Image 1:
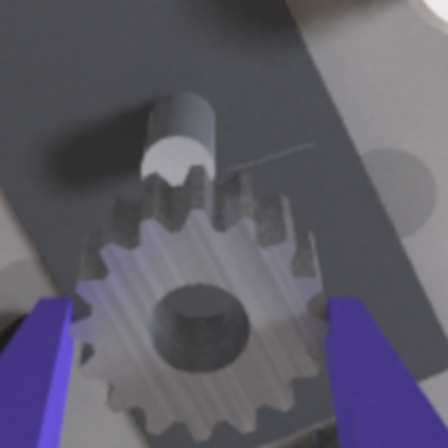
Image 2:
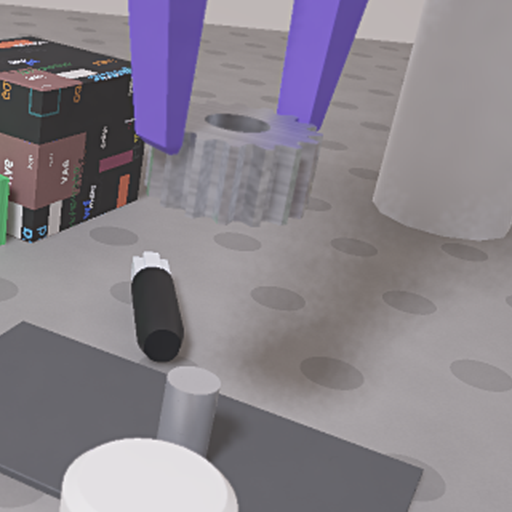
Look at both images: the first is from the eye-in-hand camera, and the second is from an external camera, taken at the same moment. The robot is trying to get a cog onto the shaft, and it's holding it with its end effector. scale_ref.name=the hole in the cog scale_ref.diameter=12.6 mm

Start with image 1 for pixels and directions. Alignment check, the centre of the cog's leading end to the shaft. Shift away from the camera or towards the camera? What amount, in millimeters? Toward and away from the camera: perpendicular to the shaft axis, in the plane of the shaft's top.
Away, 3.8 mm
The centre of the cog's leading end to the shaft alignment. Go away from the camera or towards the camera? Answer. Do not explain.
Away
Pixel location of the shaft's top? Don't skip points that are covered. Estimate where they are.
[178, 170]
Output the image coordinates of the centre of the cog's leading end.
[199, 275]
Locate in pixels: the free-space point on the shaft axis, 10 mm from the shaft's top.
[175, 194]
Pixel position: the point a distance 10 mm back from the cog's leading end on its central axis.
[199, 311]
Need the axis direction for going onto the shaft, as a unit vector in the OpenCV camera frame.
[0.02, -0.33, 0.94]
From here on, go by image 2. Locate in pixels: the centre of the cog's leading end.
[225, 196]
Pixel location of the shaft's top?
[194, 379]
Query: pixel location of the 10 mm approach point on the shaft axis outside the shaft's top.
[201, 341]
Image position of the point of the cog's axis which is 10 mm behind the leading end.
[233, 146]
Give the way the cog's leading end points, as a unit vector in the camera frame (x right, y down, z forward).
[-0.10, 0.87, 0.48]
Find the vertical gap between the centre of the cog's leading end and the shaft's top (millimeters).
45.5 mm
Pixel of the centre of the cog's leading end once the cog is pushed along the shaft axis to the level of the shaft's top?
[189, 391]
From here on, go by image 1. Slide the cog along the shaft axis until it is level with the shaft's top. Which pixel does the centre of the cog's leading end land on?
[204, 151]
